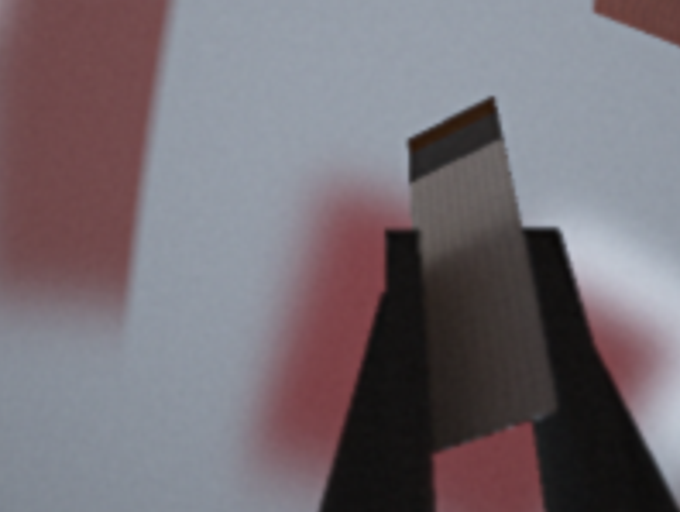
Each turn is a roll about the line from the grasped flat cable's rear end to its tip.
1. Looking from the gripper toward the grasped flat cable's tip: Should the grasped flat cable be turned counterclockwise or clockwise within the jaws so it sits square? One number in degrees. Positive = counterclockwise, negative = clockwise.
-31.9
